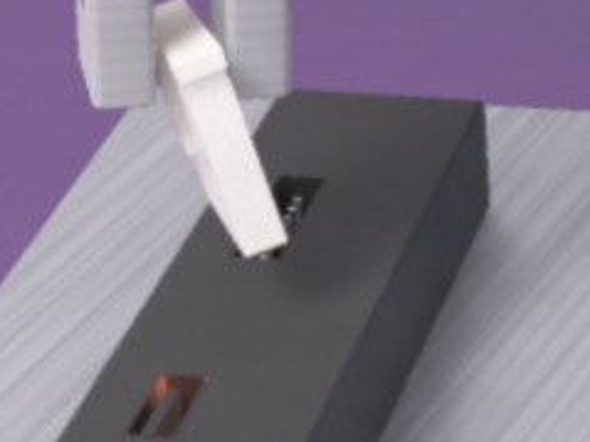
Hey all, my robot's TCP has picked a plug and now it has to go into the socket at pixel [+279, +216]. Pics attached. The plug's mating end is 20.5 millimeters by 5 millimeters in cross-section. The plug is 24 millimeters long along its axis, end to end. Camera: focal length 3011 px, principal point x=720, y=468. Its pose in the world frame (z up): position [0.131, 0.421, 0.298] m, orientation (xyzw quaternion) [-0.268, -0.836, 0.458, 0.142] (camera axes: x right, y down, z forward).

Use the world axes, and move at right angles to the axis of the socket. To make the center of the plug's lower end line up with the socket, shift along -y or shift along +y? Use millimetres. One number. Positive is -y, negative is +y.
+12.8

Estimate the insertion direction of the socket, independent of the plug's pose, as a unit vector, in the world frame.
[0.00, 0.00, -1.00]

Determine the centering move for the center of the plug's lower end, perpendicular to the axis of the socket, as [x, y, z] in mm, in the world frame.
[-10.3, -12.8, 0.0]

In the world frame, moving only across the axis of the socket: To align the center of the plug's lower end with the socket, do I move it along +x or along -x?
-x

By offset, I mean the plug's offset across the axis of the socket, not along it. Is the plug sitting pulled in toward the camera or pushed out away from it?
Pulled in toward the camera, 16.0 mm.

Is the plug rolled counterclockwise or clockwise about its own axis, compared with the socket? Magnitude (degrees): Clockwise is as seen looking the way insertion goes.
Counterclockwise, 30°

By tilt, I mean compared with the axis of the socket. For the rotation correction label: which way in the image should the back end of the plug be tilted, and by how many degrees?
Right, 13°

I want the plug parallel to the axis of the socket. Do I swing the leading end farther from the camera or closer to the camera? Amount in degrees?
Farther, 5°
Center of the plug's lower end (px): x=247, y=221
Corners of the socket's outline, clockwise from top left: x=280, y=175, x=325, y=178, x=278, y=259, x=231, y=256
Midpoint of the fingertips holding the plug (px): x=184, y=77
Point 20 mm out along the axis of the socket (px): x=264, y=66
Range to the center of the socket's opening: 37.2 cm
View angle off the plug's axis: 68°
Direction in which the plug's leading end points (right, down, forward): [0.24, 0.84, 0.49]
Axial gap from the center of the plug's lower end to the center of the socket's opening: 8.1 mm
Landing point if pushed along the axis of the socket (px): x=254, y=282
